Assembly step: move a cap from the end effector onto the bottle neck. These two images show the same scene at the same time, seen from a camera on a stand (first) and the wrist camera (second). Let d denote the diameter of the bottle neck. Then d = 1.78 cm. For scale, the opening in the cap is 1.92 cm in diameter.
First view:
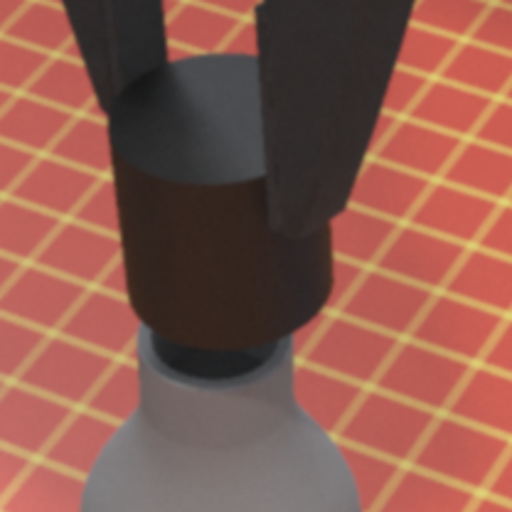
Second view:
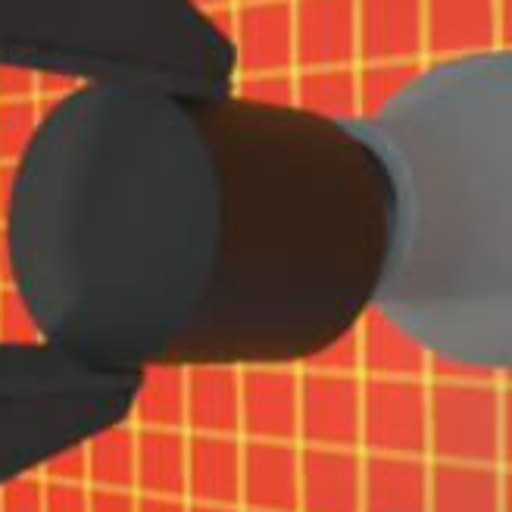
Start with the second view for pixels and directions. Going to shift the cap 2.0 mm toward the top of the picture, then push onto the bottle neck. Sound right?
No. Tilt the cap's tail end 3 deg toward the bottom of the picture, pivoting on its leading end. Then make that move, and push it straight on.
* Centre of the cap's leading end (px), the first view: (230, 283)
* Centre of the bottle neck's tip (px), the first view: (215, 335)
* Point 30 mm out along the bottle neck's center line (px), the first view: (209, 125)
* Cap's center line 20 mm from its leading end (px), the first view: (218, 137)
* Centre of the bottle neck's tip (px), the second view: (332, 211)
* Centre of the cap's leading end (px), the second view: (279, 234)
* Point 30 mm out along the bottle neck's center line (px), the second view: (112, 214)
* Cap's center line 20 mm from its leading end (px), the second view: (128, 224)
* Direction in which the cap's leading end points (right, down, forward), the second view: [0.70, 0.03, 0.72]
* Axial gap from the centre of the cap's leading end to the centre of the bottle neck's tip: 8.5 mm
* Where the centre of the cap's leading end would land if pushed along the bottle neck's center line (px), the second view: (334, 232)
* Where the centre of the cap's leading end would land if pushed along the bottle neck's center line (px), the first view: (231, 339)
